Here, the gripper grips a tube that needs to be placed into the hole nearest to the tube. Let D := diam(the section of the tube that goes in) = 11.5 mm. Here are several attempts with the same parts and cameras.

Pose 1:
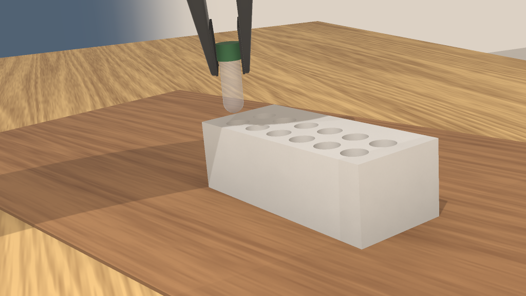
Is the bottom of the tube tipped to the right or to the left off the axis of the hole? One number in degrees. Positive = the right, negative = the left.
0
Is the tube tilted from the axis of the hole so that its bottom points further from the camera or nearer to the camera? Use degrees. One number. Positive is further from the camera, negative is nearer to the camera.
0
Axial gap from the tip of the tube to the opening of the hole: 6 mm

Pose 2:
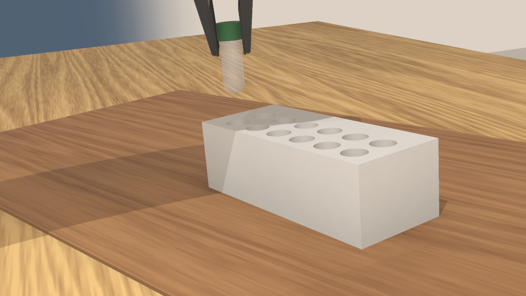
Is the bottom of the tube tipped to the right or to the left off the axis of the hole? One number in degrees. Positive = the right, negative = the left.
0
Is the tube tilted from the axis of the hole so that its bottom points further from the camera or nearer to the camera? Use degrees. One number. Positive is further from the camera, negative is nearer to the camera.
0
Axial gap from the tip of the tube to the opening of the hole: 17 mm

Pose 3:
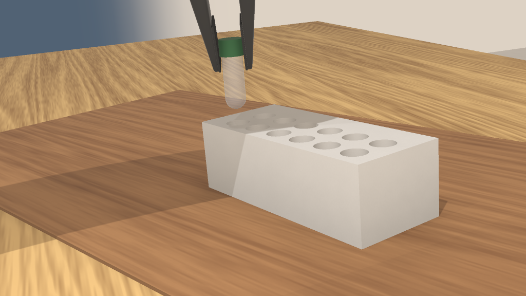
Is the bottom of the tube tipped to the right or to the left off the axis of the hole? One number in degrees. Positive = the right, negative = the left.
0
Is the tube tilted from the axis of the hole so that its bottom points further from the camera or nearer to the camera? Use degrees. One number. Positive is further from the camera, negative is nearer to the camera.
0
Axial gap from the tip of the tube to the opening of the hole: 8 mm

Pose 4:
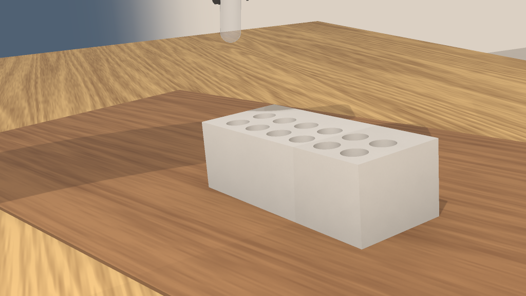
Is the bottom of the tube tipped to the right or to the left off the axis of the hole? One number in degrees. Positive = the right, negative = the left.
-5
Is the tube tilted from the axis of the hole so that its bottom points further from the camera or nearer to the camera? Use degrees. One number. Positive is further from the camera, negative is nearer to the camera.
4
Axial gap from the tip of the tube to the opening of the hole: 45 mm

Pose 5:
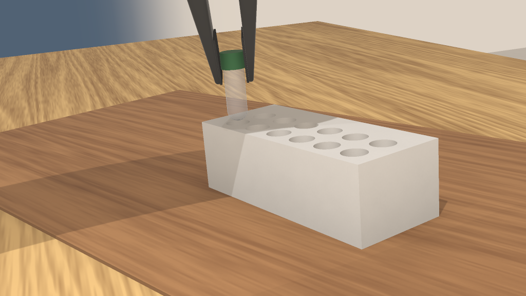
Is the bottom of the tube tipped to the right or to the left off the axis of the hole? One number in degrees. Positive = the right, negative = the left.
0
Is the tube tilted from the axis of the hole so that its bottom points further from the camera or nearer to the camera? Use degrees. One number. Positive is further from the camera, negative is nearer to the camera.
0
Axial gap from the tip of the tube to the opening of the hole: 1 mm

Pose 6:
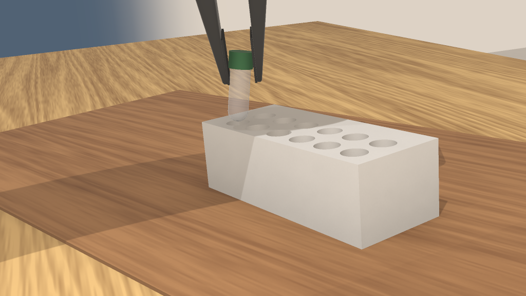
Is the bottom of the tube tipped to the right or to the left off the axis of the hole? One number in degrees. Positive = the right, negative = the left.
-8
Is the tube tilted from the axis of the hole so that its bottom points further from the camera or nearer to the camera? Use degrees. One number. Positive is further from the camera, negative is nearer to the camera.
-2
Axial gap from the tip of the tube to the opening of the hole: 1 mm

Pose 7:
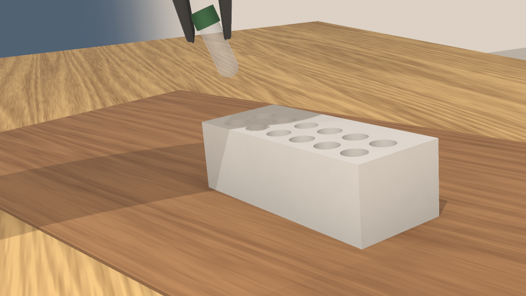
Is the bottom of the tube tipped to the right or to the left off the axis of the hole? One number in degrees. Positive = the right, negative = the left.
20
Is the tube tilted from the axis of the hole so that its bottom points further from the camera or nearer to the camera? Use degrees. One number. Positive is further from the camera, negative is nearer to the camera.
-2
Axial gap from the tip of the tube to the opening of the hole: 28 mm

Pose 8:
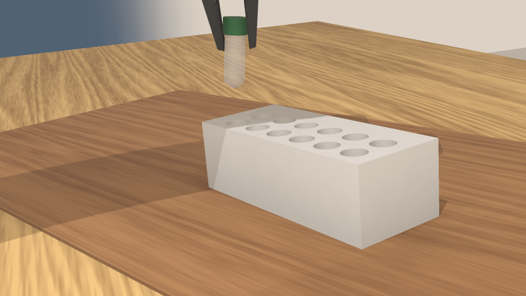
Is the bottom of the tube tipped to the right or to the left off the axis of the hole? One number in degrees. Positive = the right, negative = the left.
-6
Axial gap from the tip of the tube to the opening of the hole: 19 mm
